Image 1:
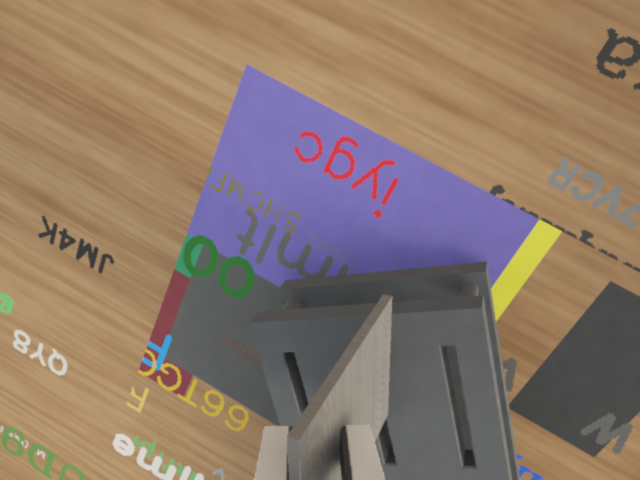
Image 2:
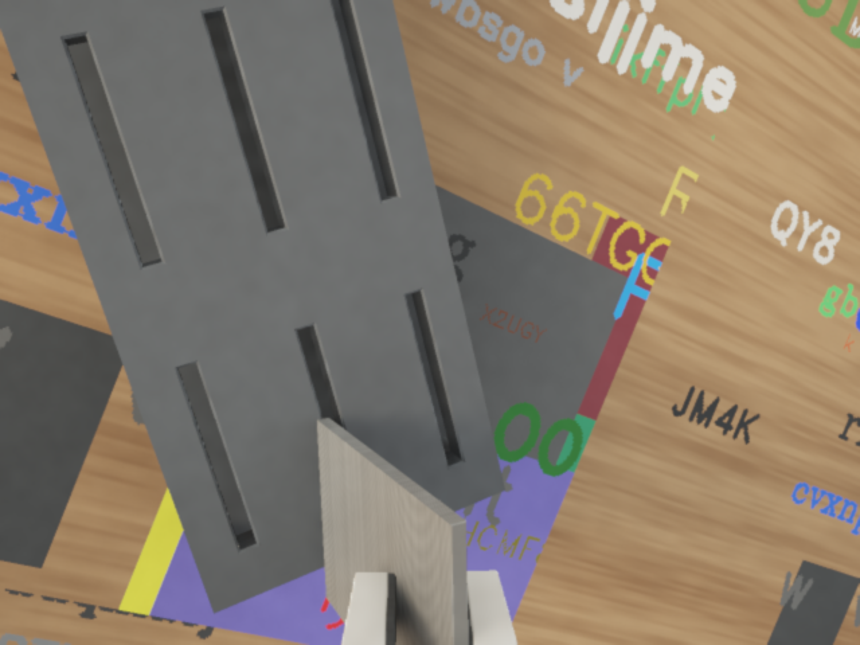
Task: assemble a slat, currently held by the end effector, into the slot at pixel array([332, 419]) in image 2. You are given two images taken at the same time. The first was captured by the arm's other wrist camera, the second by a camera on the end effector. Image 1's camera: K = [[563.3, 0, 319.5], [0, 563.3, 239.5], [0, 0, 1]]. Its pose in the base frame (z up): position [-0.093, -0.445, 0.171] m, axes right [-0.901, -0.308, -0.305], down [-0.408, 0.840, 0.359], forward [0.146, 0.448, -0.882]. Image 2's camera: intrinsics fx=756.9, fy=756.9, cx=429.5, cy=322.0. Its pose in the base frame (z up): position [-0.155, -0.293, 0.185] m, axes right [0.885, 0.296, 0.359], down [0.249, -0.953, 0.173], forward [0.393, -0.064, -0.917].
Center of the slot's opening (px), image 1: (377, 409)
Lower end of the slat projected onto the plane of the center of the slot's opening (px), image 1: (386, 355)
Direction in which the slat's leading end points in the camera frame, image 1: [0.40, -0.37, 0.84]

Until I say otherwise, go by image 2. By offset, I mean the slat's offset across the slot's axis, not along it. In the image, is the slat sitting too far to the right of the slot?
No

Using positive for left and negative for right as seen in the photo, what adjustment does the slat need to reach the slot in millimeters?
-1.8 mm
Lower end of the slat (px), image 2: (327, 508)
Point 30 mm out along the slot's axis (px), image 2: (372, 467)
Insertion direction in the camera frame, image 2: [-0.36, -0.17, 0.92]
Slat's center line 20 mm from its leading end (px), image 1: (362, 398)

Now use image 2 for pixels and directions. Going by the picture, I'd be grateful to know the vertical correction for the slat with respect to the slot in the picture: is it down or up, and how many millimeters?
Up, 20.0 mm

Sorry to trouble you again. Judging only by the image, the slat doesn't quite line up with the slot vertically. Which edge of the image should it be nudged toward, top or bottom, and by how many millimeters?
Top, 20.0 mm
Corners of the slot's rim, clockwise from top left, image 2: (297, 330), (314, 325), (364, 501), (349, 507)

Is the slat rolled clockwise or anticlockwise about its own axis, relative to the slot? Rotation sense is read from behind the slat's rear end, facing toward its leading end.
Clockwise

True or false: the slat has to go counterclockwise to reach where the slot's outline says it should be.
True.
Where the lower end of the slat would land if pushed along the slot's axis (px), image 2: (326, 507)
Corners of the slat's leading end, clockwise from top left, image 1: (383, 294), (392, 295), (388, 413), (379, 411)
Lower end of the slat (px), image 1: (385, 356)

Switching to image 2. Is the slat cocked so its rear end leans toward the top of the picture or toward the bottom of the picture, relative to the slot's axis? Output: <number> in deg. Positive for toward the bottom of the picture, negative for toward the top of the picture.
-2
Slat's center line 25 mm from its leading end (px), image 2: (370, 555)
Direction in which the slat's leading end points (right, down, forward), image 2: [-0.45, -0.14, 0.88]
